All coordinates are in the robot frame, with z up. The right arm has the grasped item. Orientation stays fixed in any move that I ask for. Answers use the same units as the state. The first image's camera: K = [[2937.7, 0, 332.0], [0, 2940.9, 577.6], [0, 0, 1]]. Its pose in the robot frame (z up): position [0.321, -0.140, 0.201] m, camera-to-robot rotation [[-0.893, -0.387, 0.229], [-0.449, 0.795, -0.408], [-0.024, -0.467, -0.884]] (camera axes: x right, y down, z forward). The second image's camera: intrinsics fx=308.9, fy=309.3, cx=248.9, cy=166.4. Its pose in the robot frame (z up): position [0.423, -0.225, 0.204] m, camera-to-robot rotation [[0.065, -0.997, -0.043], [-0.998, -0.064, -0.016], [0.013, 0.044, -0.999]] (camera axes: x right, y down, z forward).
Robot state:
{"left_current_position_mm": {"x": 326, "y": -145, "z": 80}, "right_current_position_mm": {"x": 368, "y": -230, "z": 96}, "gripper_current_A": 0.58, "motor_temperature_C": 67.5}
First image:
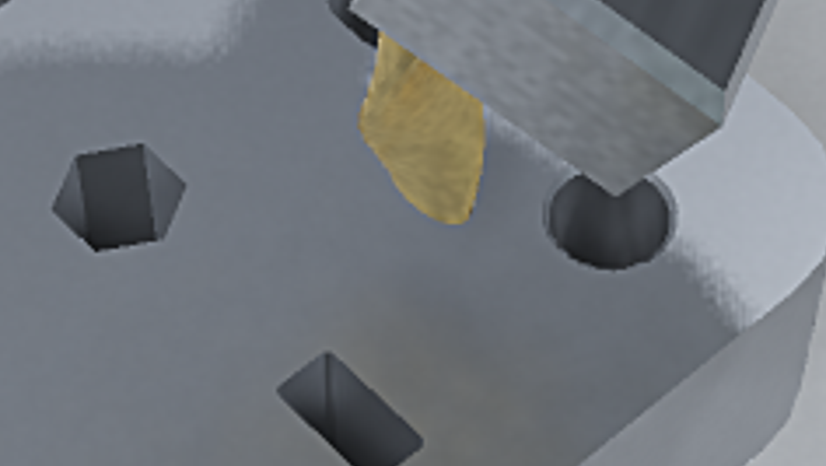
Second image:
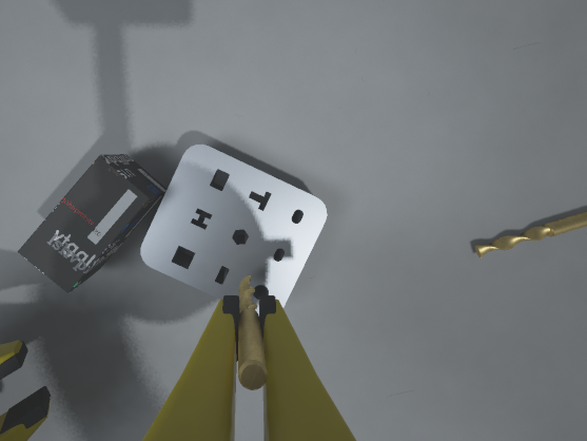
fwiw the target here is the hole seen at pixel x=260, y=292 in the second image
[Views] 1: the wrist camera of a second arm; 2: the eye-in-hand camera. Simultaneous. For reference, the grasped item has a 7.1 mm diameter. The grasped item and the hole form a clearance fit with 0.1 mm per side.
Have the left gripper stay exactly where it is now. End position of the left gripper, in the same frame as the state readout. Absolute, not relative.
{"x": 326, "y": -145, "z": 80}
